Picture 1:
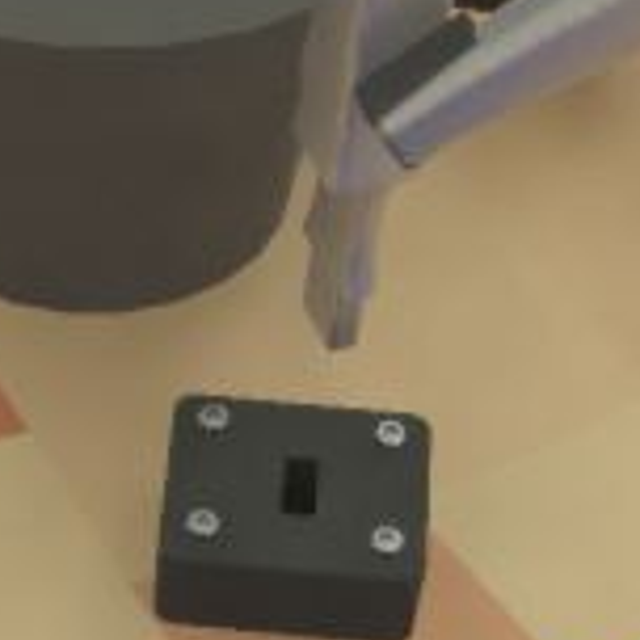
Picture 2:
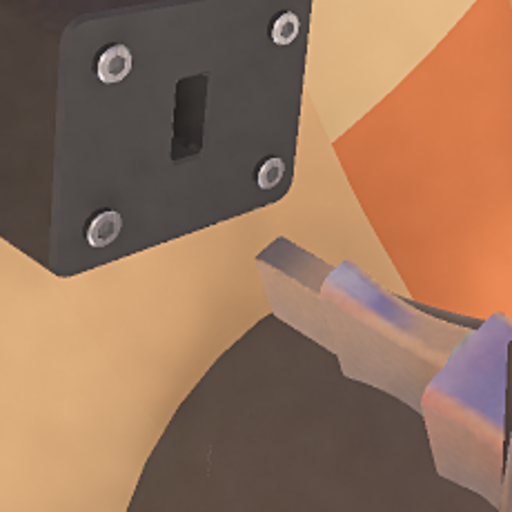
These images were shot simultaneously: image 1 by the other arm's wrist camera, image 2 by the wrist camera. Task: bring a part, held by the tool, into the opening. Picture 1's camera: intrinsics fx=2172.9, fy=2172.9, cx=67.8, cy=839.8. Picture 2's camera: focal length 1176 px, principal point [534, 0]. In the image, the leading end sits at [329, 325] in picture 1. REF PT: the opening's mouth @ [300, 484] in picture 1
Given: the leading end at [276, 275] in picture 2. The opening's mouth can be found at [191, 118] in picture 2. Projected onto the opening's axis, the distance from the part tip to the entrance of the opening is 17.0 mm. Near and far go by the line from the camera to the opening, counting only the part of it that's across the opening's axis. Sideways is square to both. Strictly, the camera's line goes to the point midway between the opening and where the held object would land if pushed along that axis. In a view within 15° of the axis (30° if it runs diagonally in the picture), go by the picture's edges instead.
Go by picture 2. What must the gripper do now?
Roll the part 24.3 degrees clockwise, as seen from its tail end. Move the part 10.3 mm up in the image and 6.0 mm towards the camera. Then guide it straight in.

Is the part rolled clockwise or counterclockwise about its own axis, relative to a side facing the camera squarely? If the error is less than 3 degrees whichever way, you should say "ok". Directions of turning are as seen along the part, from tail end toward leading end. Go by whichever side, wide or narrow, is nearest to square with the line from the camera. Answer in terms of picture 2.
Clockwise
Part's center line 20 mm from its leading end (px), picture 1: [349, 198]
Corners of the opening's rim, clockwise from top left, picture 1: [285, 455], [319, 458], [315, 514], [281, 511]
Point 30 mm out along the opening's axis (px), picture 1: [325, 311]
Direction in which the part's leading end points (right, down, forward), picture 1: [-0.02, 0.56, 0.83]
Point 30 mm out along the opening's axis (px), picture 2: [385, 218]
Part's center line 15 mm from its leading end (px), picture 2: [377, 336]
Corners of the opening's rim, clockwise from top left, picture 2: [178, 81], [211, 73], [204, 153], [172, 163]
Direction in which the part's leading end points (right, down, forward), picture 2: [-0.80, -0.29, 0.53]
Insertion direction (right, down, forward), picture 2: [-0.80, -0.28, 0.53]
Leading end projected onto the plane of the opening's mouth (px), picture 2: [175, 215]
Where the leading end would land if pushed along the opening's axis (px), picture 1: [314, 420]

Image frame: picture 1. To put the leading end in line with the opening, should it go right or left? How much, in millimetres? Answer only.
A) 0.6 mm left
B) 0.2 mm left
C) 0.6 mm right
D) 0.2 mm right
A
